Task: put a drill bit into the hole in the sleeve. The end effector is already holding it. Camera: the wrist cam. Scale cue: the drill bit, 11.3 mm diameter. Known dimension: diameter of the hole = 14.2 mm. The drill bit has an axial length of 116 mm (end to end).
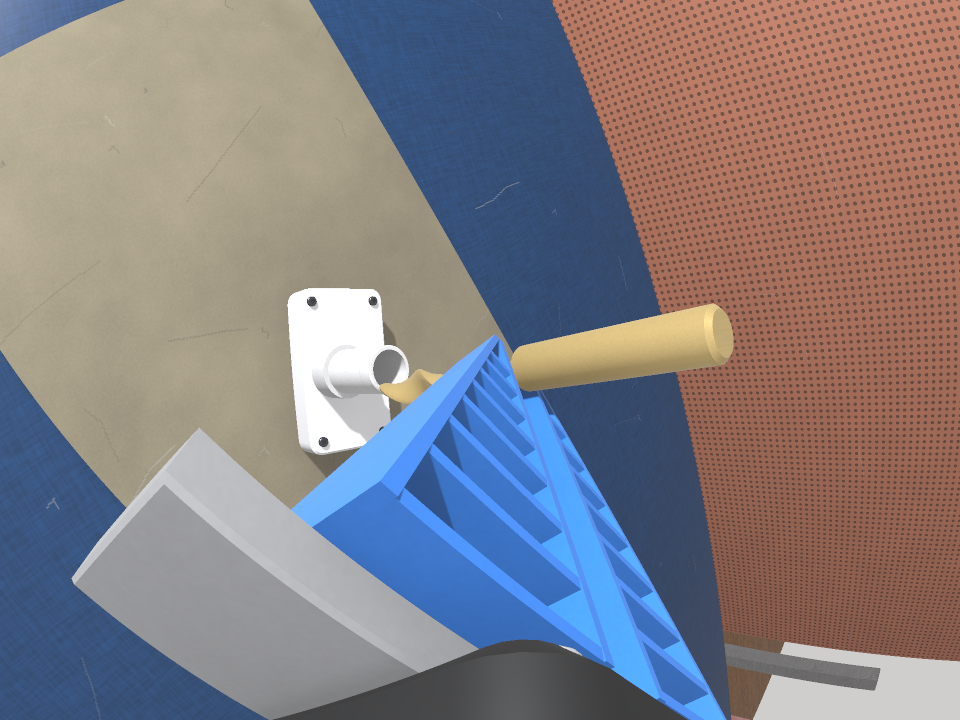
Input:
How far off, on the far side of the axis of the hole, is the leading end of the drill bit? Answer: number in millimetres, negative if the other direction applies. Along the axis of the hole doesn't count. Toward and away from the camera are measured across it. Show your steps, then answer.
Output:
Leading end at (393, 391), hole at (390, 369)
Gap along the axis ≈ 6.1 mm
Pushed straight in, it lands at (383, 391)
Its miss has a component of 7.1 px towards the camera
Scale that way ≈ 2.36 px/mm
Offset = 7.1 / 2.36 = 3.0 mm
Answer: -3.0
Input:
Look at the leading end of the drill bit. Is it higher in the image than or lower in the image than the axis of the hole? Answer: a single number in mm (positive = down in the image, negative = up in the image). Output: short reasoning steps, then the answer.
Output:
Leading end at (393, 391), hole at (390, 369)
Gap along the axis ≈ 6.1 mm
Pushed straight in, it lands at (383, 391)
Its miss has a component of 21.5 px down in the image
Scale that way ≈ 2.87 px/mm
Offset = 21.5 / 2.87 = 7.5 mm
Answer: 7.5
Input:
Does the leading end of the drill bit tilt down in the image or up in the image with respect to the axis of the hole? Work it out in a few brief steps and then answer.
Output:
Leading end at (393, 391)
50 mm back along its center line: (488, 375)
If it were straight, that would be at (501, 392)
The difference has a component of 17.6 px up in the image
At about 3.78 px/mm, that's 17.6 / 3.78 = 4.7 mm
Its rear end leans asin(4.7 / 50) = 5° that way, so its leading end points down in the image
Answer: down
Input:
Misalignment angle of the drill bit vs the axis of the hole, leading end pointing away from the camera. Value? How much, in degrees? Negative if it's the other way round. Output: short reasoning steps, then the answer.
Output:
Leading end at (393, 391)
50 mm back along its center line: (488, 375)
If it were straight, that would be at (501, 392)
The difference has a component of 12.0 px towards the camera
At about 2.62 px/mm, that's 12.0 / 2.62 = 4.6 mm
Its rear end leans asin(4.6 / 50) = 5° that way, so its leading end points away from the camera
Answer: 5
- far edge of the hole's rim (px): (406, 369)
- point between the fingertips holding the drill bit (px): (496, 371)
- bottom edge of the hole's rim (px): (390, 389)
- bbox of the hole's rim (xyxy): [373, 349, 406, 389]
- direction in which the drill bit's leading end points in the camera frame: [-0.63, 0.13, 0.77]
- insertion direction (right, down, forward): [-0.70, 0.04, 0.71]
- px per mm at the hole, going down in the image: 2.9
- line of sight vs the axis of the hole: 35 deg
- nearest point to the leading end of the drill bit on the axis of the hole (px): (400, 369)
